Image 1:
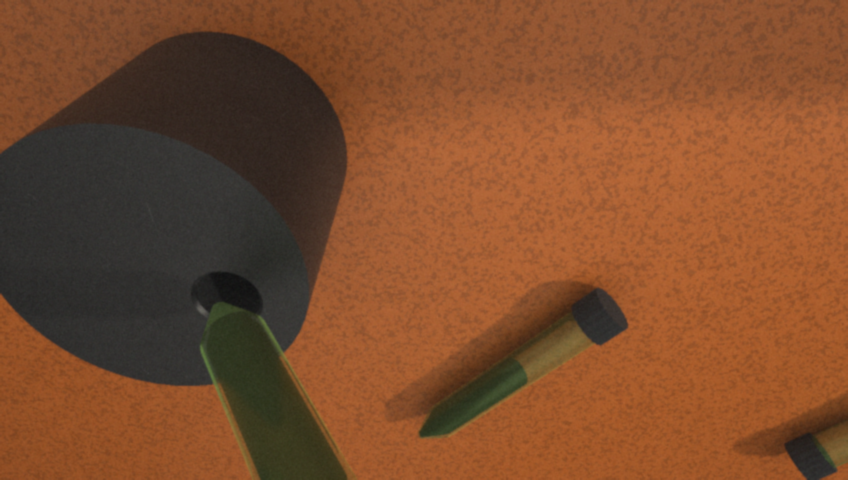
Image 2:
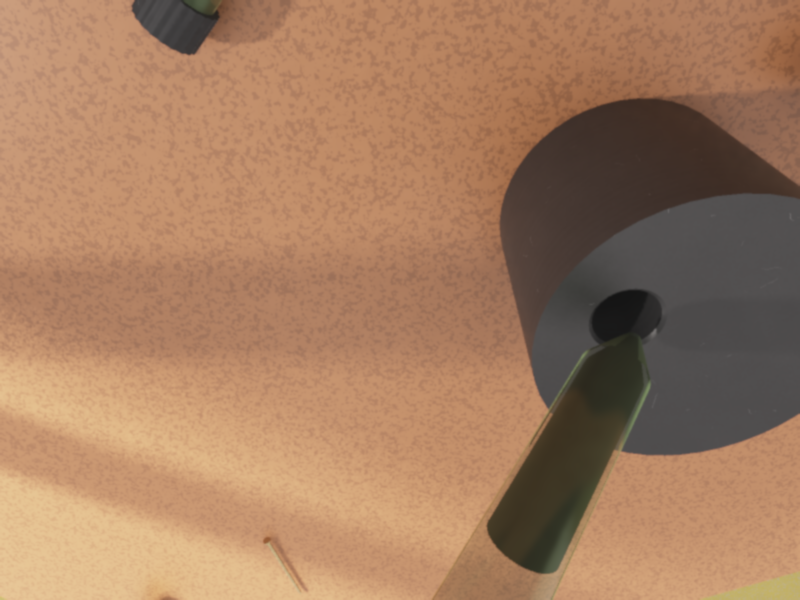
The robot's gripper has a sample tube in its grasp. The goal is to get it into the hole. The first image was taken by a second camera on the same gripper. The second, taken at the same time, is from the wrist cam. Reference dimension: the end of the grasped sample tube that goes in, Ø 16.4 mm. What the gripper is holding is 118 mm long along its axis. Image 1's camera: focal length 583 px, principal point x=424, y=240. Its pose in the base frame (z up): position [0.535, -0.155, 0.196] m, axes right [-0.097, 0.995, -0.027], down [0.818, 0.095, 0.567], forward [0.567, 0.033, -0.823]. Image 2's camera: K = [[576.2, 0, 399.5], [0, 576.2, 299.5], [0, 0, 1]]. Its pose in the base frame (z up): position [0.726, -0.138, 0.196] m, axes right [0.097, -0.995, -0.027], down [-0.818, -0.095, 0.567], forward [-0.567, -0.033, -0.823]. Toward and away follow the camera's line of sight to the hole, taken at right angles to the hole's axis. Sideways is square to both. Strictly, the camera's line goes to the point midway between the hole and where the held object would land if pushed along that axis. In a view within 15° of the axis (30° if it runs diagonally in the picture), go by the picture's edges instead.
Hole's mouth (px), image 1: x=227, y=299
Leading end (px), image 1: x=219, y=308
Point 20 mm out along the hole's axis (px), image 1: x=202, y=352
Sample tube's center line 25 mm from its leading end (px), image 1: x=247, y=364
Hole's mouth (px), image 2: x=627, y=320
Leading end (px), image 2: x=632, y=339
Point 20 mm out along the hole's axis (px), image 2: x=653, y=372
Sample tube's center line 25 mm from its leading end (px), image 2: x=598, y=402
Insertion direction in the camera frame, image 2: [0.03, -0.57, 0.82]
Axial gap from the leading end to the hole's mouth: 5.6 mm
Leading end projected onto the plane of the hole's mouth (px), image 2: x=626, y=325
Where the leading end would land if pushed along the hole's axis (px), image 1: x=226, y=294
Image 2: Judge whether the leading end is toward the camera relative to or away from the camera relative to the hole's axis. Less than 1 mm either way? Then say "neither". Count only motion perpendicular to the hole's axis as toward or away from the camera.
Away
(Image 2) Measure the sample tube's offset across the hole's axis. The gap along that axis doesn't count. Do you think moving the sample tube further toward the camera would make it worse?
No
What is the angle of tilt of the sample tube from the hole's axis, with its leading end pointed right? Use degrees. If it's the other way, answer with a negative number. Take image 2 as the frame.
29
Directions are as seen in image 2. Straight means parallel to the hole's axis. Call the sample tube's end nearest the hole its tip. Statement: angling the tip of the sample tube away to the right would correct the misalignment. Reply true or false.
false
